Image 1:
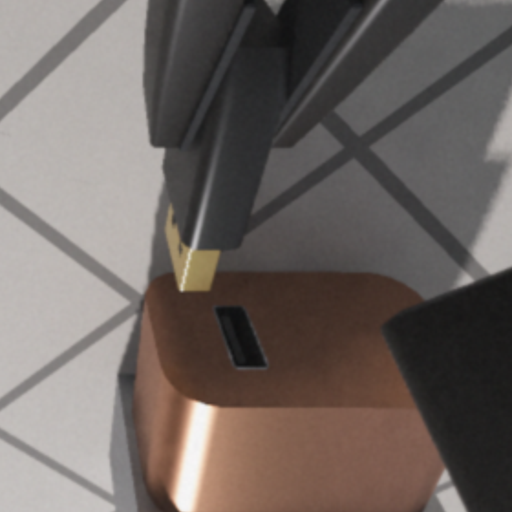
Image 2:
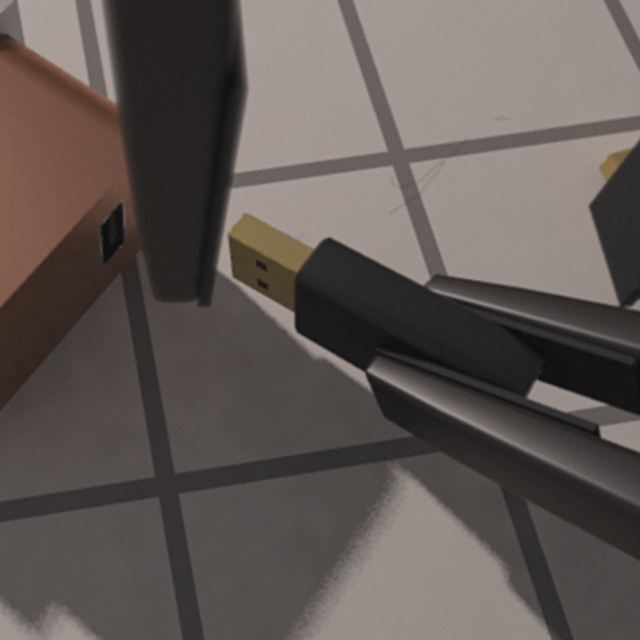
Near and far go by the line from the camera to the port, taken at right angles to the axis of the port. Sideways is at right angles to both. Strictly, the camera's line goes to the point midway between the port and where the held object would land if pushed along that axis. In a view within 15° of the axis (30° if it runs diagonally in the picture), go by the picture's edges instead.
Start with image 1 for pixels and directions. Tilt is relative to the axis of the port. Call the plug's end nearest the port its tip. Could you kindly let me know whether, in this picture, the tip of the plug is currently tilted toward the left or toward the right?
The tip is tilted toward the left.
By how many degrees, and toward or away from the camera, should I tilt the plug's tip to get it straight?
9 degrees, toward the camera.
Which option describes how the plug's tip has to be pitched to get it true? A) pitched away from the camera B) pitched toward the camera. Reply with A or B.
B
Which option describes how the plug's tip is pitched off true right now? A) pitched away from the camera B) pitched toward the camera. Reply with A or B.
A
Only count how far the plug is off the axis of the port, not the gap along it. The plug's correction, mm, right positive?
9.9 mm
